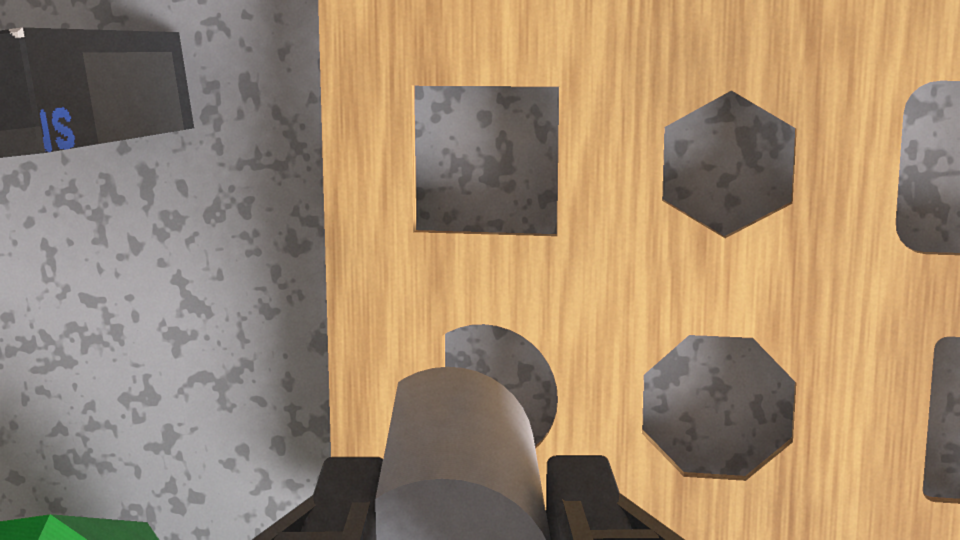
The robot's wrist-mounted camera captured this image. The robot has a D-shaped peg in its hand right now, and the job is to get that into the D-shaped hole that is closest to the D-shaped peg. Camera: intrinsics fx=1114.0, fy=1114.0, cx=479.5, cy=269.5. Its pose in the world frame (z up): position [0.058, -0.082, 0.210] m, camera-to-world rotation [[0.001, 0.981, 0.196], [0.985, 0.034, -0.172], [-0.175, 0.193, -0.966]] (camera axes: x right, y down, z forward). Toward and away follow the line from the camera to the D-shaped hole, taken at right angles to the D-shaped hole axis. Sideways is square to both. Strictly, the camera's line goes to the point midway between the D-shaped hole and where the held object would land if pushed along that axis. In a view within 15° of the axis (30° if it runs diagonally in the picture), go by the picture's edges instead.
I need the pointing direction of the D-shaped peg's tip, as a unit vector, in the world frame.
[-0.01, -0.19, -0.98]
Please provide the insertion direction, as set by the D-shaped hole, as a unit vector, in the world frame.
[0.00, 0.00, -1.00]
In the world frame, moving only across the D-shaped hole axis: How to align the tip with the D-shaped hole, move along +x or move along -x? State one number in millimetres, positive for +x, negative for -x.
+2
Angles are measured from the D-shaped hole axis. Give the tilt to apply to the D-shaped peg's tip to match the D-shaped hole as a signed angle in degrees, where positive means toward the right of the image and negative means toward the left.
+10°
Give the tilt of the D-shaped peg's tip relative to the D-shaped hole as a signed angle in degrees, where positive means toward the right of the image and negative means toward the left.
-10°
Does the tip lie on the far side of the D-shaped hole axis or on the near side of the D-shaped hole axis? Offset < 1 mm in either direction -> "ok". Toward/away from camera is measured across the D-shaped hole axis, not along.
near side
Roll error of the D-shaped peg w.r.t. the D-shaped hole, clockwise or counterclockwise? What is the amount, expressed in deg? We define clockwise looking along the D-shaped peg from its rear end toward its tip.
0 degrees
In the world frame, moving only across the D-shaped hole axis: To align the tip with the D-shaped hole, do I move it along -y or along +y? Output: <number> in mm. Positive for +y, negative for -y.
0
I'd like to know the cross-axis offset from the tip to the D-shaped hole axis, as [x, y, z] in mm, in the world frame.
[1.6, 0.1, 0.0]
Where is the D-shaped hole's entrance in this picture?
(484, 395)
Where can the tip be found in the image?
(448, 449)
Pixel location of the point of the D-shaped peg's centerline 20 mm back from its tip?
(446, 500)
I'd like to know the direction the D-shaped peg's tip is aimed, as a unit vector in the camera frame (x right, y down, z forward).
[-0.01, -0.21, 0.98]
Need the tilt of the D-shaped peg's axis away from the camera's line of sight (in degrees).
21 degrees
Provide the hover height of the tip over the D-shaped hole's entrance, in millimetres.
33 mm
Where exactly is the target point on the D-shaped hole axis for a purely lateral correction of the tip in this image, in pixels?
(448, 458)
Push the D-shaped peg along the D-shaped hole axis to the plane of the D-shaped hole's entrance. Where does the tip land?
(483, 387)
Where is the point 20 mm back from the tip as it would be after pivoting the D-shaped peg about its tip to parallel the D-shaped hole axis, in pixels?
(419, 498)
